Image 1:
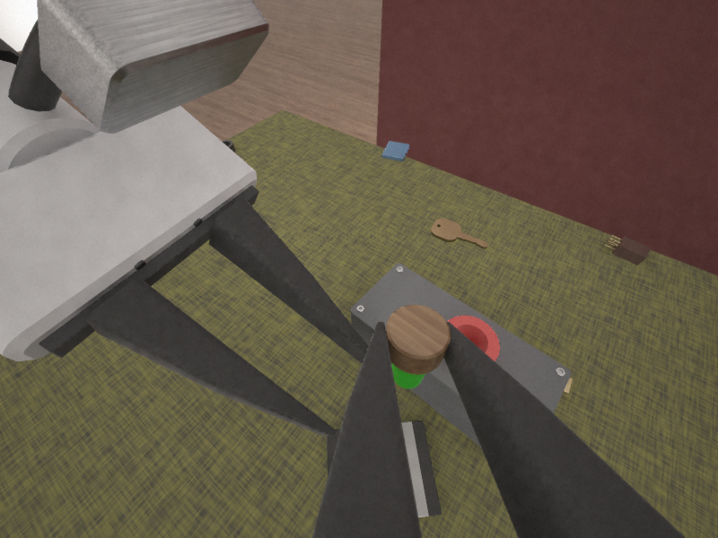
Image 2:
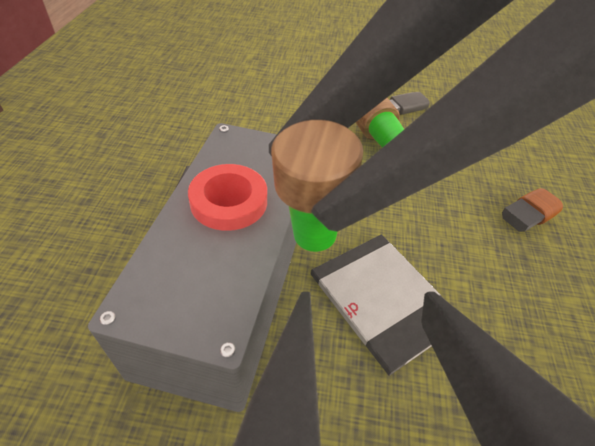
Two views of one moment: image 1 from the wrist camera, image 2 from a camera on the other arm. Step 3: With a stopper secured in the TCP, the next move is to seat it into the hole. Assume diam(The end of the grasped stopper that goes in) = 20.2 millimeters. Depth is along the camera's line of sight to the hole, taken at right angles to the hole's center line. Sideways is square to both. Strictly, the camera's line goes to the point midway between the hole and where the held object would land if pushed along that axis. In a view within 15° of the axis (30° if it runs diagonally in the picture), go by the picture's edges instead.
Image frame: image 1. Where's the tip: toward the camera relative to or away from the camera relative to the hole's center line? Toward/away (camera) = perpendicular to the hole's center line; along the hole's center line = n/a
toward
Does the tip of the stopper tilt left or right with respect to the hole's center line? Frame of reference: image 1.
right
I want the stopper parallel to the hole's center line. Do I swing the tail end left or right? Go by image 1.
right
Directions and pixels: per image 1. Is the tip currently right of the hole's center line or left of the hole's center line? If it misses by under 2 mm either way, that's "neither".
left
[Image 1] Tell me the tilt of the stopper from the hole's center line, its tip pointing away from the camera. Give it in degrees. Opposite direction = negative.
-5
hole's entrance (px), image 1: (470,340)
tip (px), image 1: (407,373)
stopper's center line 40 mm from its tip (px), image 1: (417,334)
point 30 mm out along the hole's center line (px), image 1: (486,314)
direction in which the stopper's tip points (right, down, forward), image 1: [0.00, 0.69, 0.72]
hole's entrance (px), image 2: (228,189)
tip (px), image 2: (315,234)
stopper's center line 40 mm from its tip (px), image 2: (316,157)
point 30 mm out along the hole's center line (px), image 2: (223,132)
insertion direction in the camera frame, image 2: [-0.07, 0.65, 0.75]
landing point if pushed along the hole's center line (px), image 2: (314,238)
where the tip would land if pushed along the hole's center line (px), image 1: (406,375)
